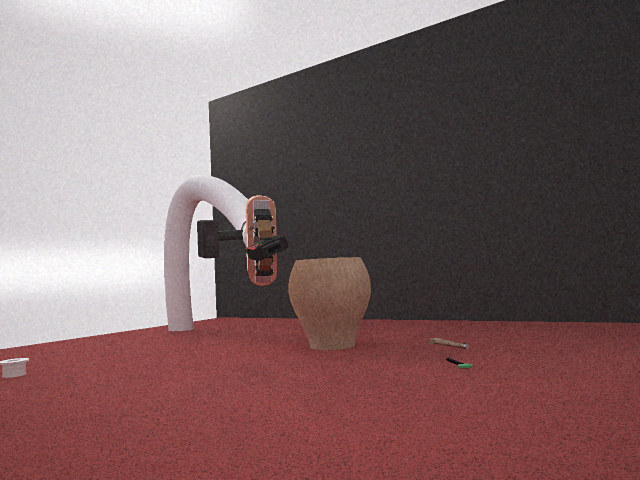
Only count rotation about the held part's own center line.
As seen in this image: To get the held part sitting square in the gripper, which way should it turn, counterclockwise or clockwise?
Clockwise
